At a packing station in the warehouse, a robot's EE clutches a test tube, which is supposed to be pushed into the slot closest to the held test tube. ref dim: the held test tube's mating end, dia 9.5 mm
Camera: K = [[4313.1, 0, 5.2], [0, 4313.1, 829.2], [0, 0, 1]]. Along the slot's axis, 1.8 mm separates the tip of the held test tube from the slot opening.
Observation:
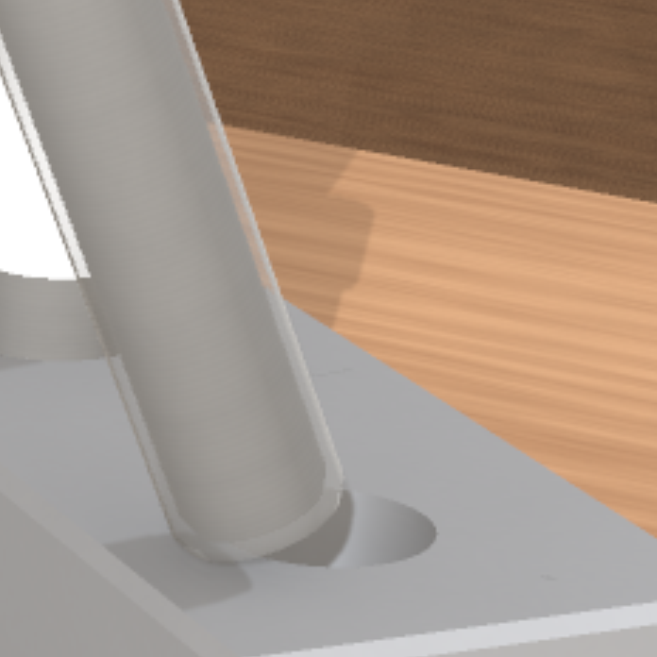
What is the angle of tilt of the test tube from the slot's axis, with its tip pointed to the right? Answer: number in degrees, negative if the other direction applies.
21
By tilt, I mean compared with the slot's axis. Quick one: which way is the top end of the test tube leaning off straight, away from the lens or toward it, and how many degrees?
Toward the lens, 8°
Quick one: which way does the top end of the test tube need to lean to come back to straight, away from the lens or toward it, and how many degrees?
Away from the lens, 8°
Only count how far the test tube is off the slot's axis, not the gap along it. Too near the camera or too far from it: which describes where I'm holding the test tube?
Too near the camera.
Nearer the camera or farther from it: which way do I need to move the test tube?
Farther from it.
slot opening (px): [323, 526]
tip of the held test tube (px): [262, 517]
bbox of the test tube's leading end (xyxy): [185, 474, 340, 561]
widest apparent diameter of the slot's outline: 225 px
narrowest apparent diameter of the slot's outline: 78 px
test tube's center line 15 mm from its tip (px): [171, 266]
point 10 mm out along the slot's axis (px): [335, 347]
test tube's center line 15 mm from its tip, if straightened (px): [279, 240]
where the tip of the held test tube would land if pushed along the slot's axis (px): [260, 549]
